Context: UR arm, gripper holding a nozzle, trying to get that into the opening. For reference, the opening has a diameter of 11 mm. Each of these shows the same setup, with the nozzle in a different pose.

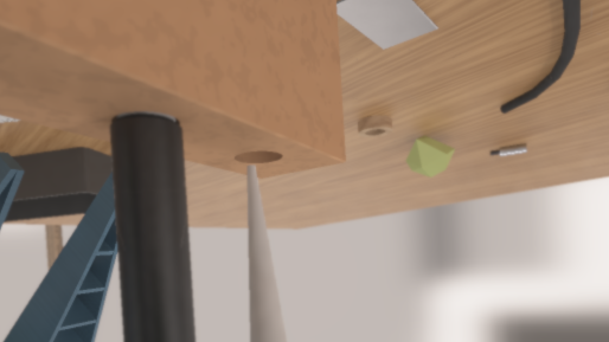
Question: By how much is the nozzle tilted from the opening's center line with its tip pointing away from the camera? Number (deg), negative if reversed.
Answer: 1
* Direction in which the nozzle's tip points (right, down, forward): [-0.10, -1.00, 0.00]

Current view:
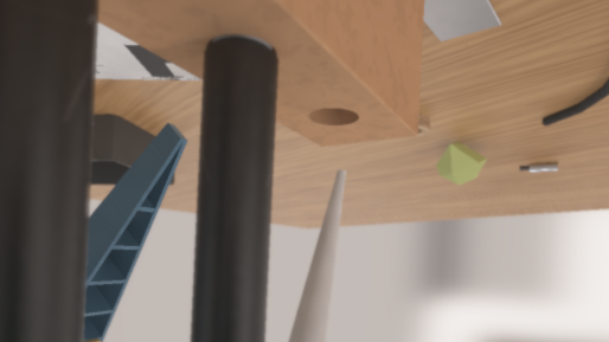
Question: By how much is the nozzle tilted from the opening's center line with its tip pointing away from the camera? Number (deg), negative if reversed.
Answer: 1
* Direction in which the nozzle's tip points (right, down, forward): [0.20, -0.98, 0.00]

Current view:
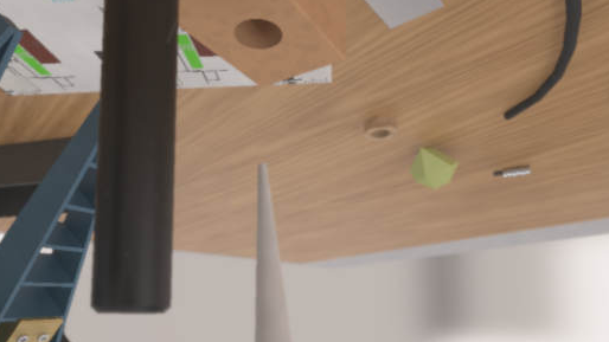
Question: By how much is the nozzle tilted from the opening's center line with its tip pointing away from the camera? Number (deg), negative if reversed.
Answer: -6
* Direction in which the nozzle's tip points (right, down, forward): [-0.06, -1.00, -0.01]

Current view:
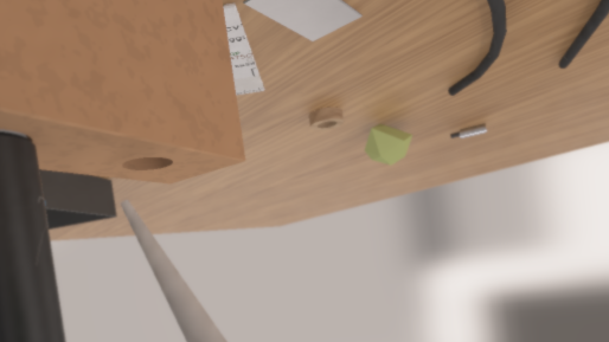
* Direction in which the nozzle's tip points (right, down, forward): [-0.49, -0.87, -0.06]

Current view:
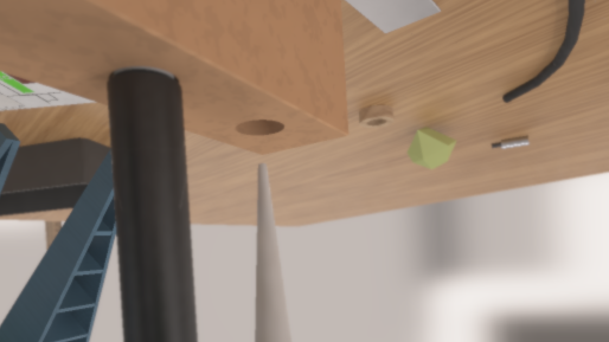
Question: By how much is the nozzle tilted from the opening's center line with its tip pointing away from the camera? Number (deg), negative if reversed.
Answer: 0
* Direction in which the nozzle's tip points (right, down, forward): [-0.06, -1.00, -0.01]

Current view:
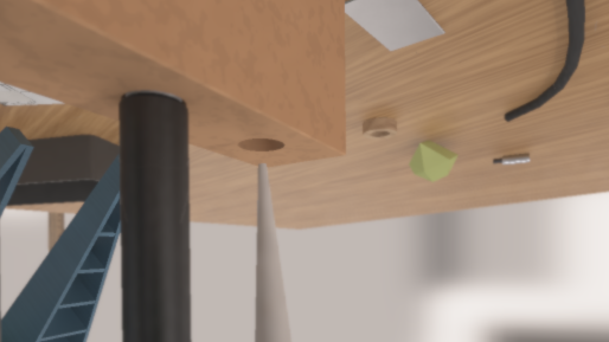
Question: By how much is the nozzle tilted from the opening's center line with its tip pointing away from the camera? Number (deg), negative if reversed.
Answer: 0
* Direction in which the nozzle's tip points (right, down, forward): [-0.06, -1.00, -0.01]

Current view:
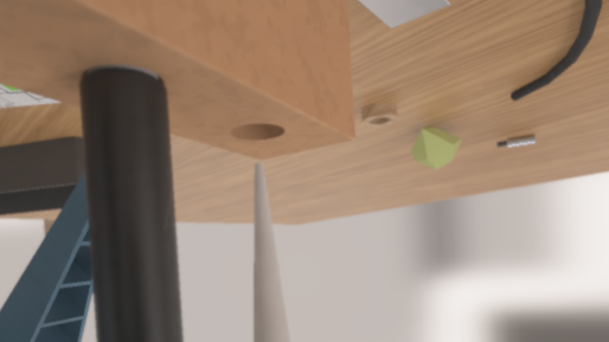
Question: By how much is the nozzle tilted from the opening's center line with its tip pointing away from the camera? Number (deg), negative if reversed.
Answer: 0
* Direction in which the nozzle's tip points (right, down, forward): [-0.07, -1.00, -0.02]

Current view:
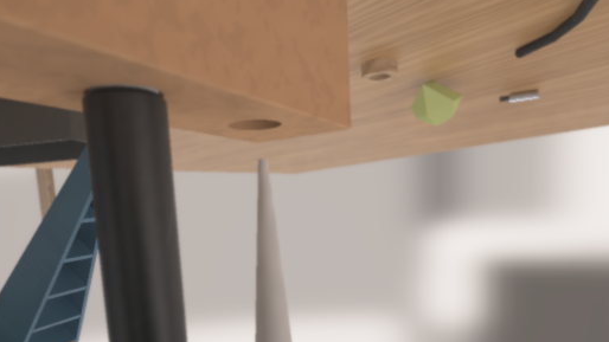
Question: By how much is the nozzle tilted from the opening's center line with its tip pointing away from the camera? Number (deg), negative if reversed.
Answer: 0
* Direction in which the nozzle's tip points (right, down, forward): [-0.05, -0.99, -0.13]
